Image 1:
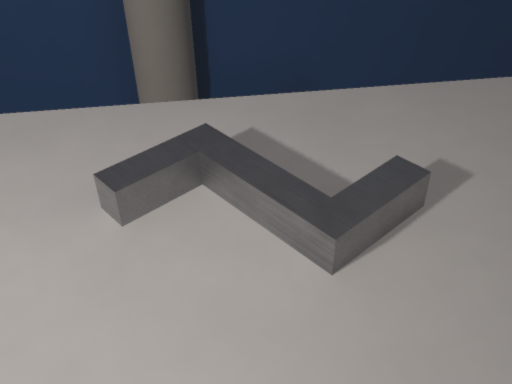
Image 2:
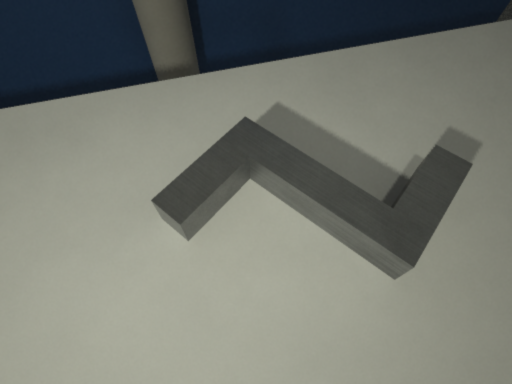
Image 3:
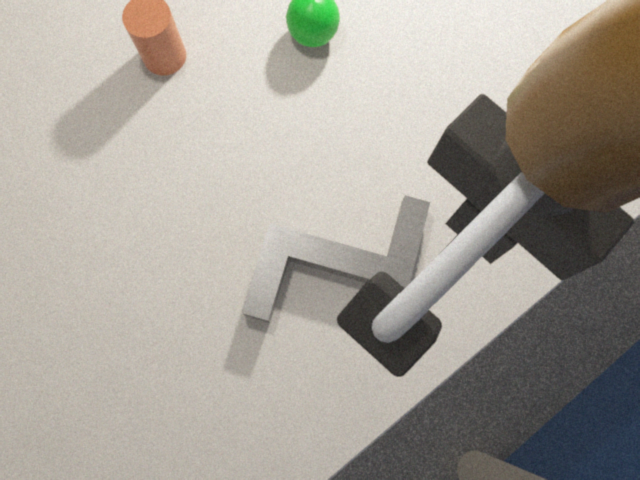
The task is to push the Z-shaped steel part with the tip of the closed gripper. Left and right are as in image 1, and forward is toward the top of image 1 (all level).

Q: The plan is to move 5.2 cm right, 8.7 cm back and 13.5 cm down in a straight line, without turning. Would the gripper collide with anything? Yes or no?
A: No
